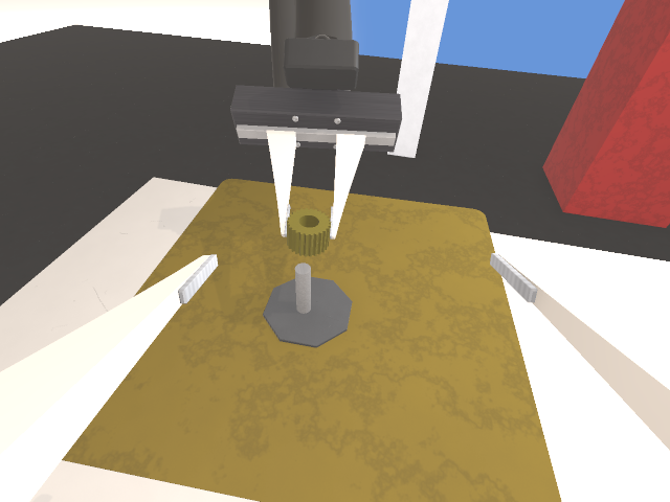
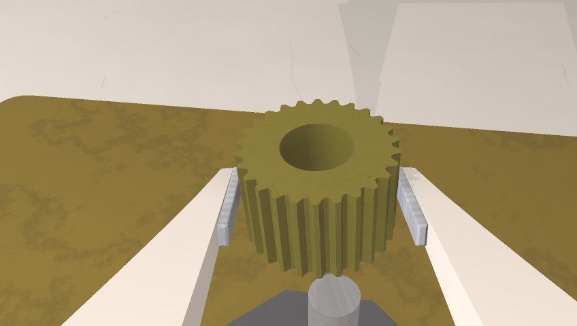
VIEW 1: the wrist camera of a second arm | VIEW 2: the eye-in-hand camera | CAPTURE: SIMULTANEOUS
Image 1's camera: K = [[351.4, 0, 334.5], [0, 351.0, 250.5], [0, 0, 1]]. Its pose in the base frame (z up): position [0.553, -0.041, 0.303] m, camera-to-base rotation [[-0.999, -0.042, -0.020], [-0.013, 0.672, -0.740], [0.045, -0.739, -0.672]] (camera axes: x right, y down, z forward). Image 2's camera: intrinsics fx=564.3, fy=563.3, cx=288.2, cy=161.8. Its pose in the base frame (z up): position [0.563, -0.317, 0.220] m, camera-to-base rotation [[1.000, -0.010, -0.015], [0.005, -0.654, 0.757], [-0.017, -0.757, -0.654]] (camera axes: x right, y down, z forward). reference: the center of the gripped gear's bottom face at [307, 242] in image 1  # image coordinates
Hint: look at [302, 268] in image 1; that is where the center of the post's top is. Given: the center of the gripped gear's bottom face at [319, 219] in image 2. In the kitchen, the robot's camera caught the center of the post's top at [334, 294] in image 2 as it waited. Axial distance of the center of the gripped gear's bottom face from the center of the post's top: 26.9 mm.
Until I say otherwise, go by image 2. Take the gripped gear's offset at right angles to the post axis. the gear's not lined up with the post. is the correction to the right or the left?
to the right
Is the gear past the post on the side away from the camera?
No
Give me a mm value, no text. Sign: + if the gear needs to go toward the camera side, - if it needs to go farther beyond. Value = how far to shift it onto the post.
-0.8
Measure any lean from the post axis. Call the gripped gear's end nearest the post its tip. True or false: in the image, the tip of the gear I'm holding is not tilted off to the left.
True
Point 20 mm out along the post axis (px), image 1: [302, 249]
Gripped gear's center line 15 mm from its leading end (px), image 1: [308, 226]
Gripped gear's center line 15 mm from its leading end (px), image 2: [317, 165]
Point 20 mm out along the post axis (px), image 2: [337, 239]
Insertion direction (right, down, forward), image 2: [0.02, 0.76, 0.65]
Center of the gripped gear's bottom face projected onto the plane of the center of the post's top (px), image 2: [317, 296]
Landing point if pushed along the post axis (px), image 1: [308, 268]
